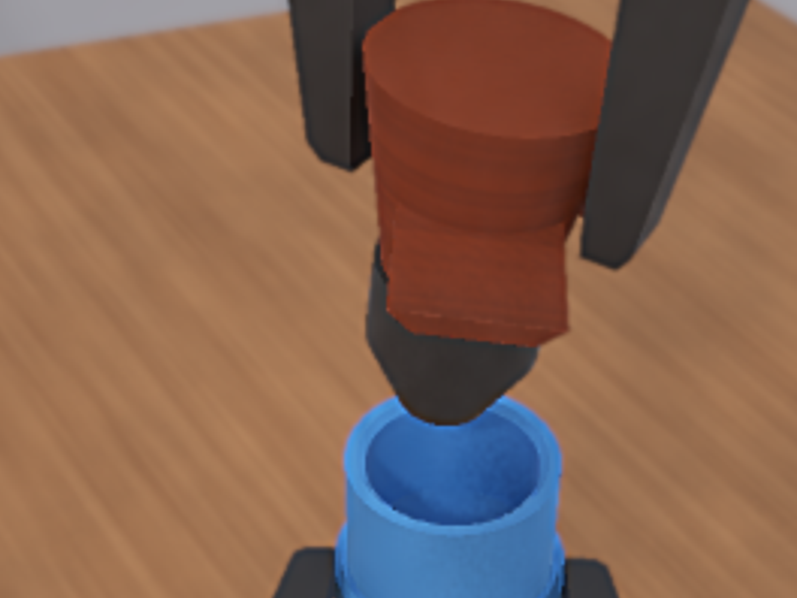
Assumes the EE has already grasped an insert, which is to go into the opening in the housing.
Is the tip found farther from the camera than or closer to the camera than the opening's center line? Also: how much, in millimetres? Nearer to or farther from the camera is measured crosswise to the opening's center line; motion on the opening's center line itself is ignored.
Closer, 2 mm
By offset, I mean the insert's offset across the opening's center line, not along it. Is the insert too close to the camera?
Yes.
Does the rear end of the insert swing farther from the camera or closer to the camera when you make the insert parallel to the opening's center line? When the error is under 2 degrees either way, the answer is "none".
Farther
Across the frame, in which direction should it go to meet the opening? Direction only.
right
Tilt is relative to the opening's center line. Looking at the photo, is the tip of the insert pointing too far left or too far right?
It's pointing too far left.
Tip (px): (441, 393)
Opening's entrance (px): (452, 456)
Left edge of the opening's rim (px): (365, 453)
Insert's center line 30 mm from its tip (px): (489, 121)
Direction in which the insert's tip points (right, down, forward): [-0.10, 0.75, 0.66]
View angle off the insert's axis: 47 degrees
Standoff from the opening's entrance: 10 mm
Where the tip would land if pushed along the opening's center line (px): (439, 469)
